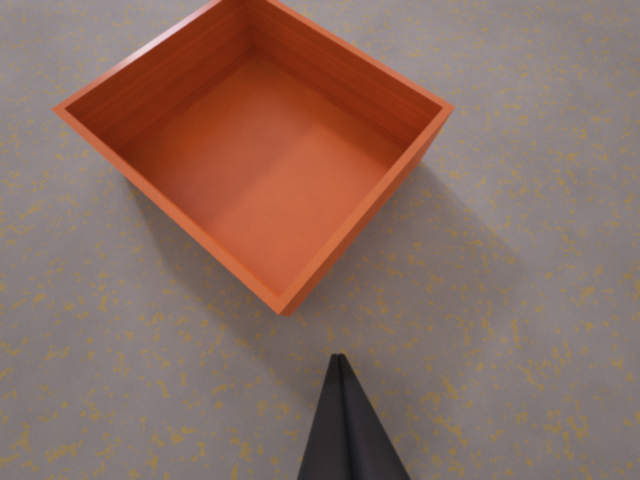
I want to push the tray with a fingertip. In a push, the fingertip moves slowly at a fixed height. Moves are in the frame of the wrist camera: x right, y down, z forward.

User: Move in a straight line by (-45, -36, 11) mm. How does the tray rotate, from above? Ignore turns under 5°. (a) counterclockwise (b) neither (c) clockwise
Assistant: c

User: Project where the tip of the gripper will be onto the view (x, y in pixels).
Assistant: (246, 277)
